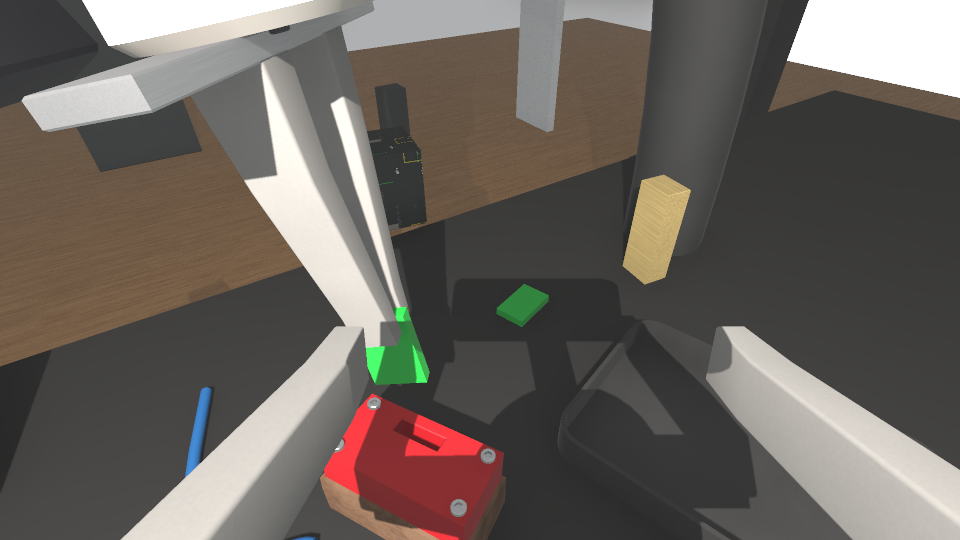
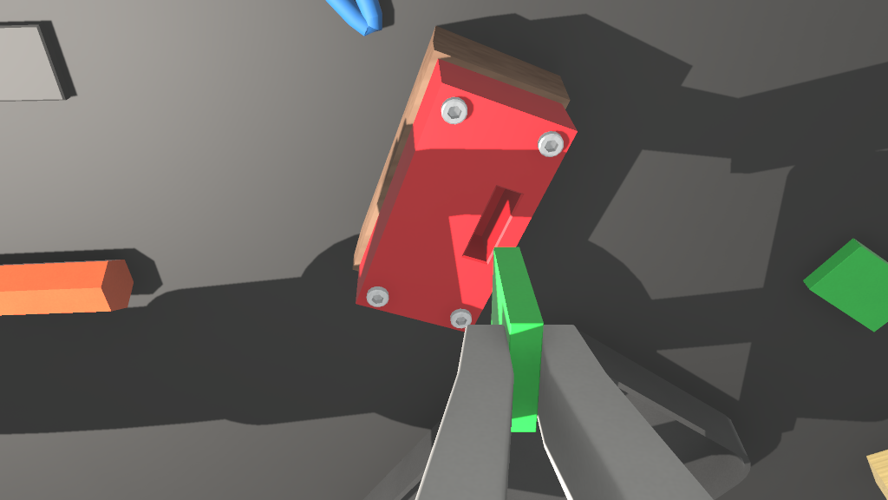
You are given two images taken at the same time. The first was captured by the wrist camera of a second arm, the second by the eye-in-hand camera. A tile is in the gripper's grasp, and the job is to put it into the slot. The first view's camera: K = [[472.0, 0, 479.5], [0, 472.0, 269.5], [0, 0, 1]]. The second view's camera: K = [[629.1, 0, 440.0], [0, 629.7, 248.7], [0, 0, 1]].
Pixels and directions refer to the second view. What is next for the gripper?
Swing the tile's rear end 12.9° to the far side, pivoting on its tip. Roll it 20.6° clockwise, as seen from its rear end. Shift the tile 6 mm to the far side. Then push it straight in.
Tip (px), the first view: [402, 378]
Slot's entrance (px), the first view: [418, 433]
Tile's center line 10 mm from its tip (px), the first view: [396, 362]
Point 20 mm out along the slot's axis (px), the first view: [417, 405]
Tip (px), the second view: [504, 292]
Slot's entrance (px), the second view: [491, 226]
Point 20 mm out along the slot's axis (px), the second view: [500, 266]
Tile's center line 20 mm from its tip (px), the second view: [513, 334]
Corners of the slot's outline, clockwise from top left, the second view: [497, 187], [521, 194], [486, 262], [463, 256]
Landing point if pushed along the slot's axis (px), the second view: [486, 210]
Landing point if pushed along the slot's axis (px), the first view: [406, 435]
